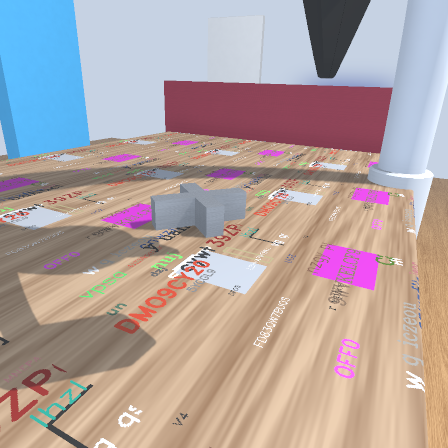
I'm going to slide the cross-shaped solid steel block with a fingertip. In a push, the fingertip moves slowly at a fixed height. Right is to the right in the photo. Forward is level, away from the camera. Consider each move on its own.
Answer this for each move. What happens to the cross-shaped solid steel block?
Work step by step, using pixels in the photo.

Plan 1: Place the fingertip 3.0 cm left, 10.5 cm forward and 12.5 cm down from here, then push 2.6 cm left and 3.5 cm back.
Center of mass: [200, 207]
Path: [256, 201] to [233, 212]
Looking along the push, its line passes 3.2 cm left of the center of mass.
Pushing on the left turns it clockwise.
Answer: It slides, and turns clockwise by about 20° (seen from above).

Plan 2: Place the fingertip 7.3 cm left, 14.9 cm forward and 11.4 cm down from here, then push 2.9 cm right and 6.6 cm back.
Center of mass: [200, 207]
Path: [218, 180] to [245, 198]
Looking along the push, its line passes 4.5 cm left of the center of mass.
Pushing on the left turns it clockwise.
Answer: It slides, and turns clockwise by about 25° (seen from above).

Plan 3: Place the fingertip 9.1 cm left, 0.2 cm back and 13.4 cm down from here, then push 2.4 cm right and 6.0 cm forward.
Center of mass: [200, 207]
Path: [193, 251] to [222, 224]
Looking along the push, its line passes 2.9 cm right of the center of mass.
Pushing on the right turns it counterclockwise.
Answer: It slides, and turns counterclockwise by about 25° (seen from above).

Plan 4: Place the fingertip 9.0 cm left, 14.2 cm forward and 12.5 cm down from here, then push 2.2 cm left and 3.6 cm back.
Center of mass: [200, 207]
Path: [203, 190] to [182, 199]
Looking along the push, its line passes 3.4 cm right of the center of mass.
Pushing on the right turns it counterclockwise.
Answer: It slides, and turns counterclockwise by about 20° (seen from above).

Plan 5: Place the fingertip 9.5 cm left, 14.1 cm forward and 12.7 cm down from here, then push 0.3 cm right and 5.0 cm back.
Center of mass: [200, 207]
Path: [199, 191] to [199, 205]
Looking along the push, its line passes 0.1 cm right of the center of mass.
The fingertip meets that side 70° from head-on, so it slides along it, and the force ends up right of the center of mass.
That turns it counterclockwise.
Answer: It slides, and turns counterclockwise by about 10° (seen from above).
